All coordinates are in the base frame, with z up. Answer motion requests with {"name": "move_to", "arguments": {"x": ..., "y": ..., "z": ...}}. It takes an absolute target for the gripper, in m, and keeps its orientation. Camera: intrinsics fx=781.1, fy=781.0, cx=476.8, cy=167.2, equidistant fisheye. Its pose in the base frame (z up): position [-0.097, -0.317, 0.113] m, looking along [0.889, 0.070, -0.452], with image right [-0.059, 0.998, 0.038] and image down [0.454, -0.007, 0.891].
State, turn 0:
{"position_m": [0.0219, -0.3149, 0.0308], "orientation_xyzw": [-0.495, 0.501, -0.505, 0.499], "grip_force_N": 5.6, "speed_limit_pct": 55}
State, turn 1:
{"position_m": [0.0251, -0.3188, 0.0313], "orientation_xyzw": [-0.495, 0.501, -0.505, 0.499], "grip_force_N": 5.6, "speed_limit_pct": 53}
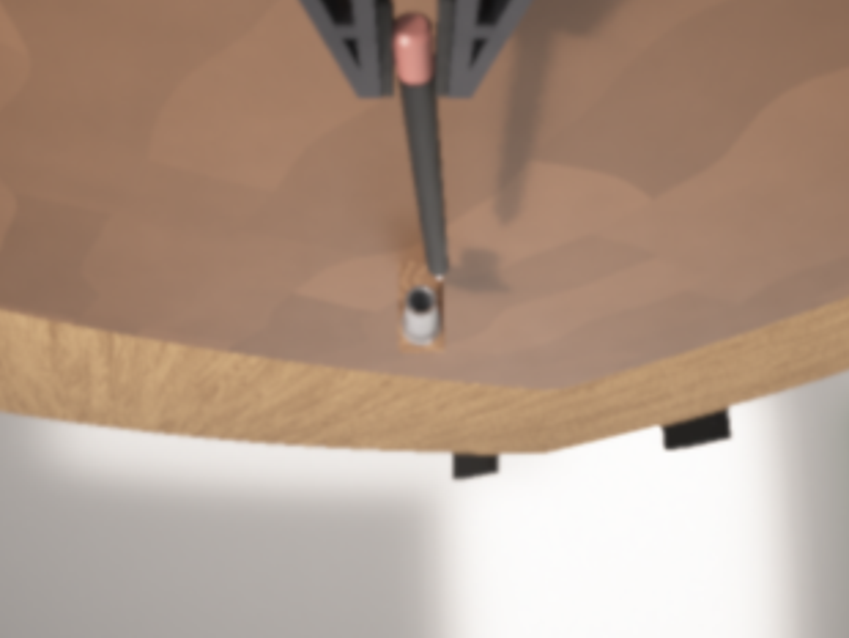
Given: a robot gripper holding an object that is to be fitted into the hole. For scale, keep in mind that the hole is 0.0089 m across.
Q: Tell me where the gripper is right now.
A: [0.0251, -0.3188, 0.0313]
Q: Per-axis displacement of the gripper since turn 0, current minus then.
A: [0.0032, -0.0039, 0.0005]
